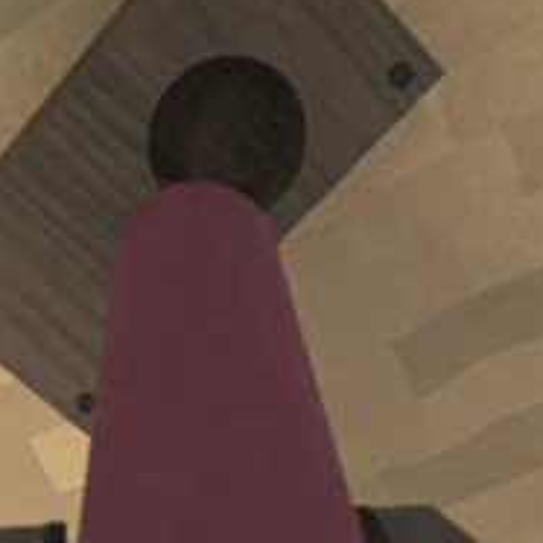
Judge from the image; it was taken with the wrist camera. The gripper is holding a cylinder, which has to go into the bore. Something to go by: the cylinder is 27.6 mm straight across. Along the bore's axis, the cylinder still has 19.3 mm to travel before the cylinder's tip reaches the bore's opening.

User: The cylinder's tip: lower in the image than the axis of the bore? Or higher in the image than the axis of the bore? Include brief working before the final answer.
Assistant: Tip at (194, 265), bore at (226, 142)
Gap along the axis ≈ 19.3 mm
Pushed straight in, it lands at (186, 235)
Its miss has a component of 93.2 px toward the bottom of the picture
Scale that way ≈ 5.75 px/mm
Offset = 93.2 / 5.75 = 16.2 mm
Answer: Lower

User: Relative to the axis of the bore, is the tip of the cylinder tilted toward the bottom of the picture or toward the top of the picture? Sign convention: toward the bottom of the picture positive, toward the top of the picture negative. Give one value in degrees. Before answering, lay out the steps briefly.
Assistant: Tip at (194, 265)
50 mm back along its center line: (204, 392)
If it were straight, that would be at (226, 377)
The difference has a component of 16.2 px toward the bottom of the picture
At about 7.39 px/mm, that's 16.2 / 7.39 = 2.2 mm
Its back end leans asin(2.2 / 50) = 3° that way, so its tip points toward the top of the picture
Answer: -3

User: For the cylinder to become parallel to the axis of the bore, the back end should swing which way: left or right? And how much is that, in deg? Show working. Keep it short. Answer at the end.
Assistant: Tip at (194, 265)
50 mm back along its center line: (204, 392)
If it were straight, that would be at (226, 377)
The difference has a component of 20.6 px left
At about 7.88 px/mm, that's 20.6 / 7.88 = 2.6 mm
Its back end leans asin(2.6 / 50) = 3° that way, so its tip points right
Answer: 3° right

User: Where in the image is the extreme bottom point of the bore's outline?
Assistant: (221, 223)

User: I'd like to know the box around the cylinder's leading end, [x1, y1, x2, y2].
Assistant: [112, 181, 276, 342]

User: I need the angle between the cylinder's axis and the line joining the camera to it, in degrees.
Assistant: 18
